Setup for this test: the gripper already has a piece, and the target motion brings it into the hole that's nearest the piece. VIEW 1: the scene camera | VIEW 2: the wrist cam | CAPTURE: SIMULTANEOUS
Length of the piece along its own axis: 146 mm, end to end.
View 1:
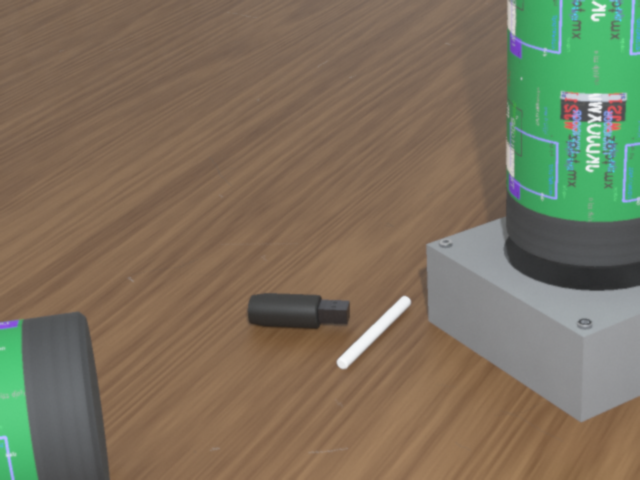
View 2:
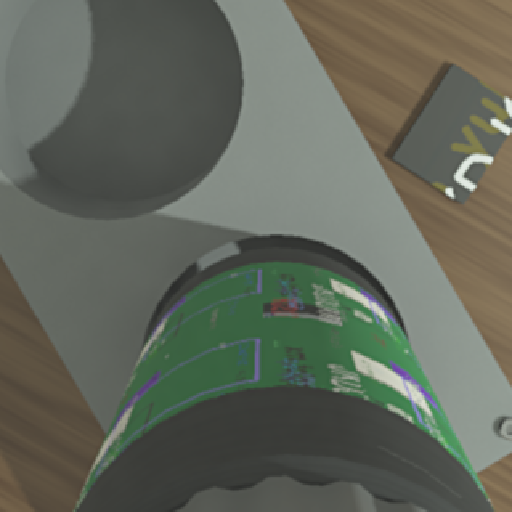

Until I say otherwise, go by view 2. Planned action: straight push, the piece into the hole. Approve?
Yes. It's lined up and straight, so push it straight in.
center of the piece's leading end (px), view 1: [590, 231]
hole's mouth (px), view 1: [590, 249]
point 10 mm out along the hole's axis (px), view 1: [591, 226]
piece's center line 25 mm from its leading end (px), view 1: [593, 172]
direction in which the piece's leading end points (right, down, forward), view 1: [0.06, 0.89, 0.45]
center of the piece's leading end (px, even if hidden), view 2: [276, 382]
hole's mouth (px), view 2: [276, 371]
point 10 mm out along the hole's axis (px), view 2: [276, 384]
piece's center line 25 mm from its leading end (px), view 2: [277, 418]
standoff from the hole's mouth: 7.6 mm
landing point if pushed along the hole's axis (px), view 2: [276, 372]
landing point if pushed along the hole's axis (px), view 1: [590, 249]
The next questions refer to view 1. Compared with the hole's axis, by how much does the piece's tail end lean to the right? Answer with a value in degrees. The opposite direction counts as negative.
0
